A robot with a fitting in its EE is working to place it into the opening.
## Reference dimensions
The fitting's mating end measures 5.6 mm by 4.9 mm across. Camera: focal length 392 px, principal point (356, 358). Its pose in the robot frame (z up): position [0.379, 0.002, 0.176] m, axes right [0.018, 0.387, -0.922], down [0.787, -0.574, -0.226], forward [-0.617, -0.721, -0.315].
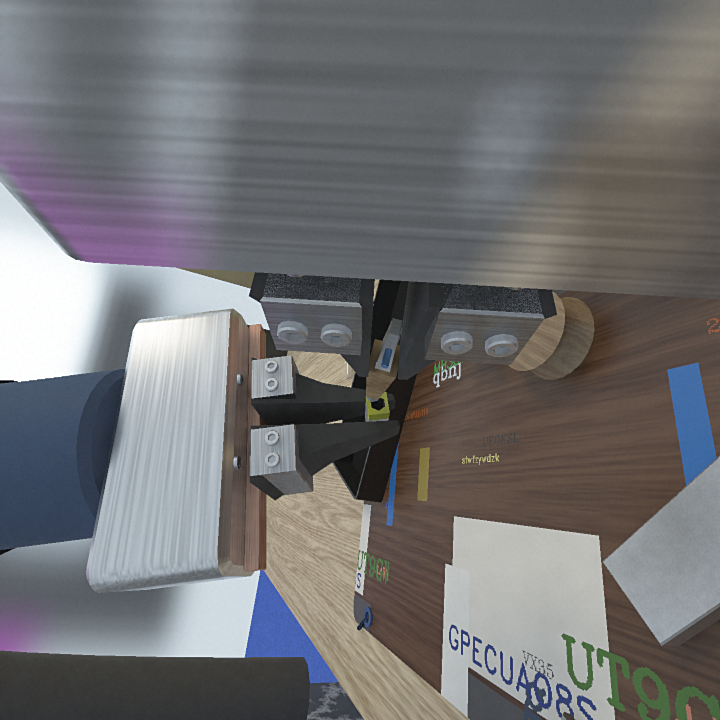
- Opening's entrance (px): (377, 403)
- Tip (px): (372, 395)
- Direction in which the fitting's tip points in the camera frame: [-0.08, 0.42, 0.90]
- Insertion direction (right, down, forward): [0.00, 0.49, 0.87]
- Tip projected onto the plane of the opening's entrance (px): (371, 399)
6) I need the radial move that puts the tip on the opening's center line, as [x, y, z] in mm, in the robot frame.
[1.5, 0.7, -2.2]
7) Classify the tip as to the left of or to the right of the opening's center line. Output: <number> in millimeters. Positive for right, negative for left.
-2
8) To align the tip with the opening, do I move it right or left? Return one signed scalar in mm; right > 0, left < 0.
2
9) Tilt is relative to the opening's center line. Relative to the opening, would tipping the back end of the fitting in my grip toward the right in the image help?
No
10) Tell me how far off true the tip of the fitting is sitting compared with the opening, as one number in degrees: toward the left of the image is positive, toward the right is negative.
5°
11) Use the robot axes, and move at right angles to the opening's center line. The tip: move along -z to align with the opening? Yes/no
Yes
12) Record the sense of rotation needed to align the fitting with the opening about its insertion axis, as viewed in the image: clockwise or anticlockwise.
anticlockwise
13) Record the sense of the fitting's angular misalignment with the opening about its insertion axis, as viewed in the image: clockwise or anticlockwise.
clockwise
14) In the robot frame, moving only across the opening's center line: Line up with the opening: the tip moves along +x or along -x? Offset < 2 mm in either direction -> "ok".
ok
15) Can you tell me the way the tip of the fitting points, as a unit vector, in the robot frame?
[-0.23, -0.92, -0.31]
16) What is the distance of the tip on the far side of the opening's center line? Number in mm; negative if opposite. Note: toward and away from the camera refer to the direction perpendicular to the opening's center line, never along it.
1
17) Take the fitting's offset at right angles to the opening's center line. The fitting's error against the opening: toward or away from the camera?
Away
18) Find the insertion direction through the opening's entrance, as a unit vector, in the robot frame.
[-0.15, -0.91, -0.38]
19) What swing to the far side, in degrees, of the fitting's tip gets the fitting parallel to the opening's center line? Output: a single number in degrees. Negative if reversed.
-4
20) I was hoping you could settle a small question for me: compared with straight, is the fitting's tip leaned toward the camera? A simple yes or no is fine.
No
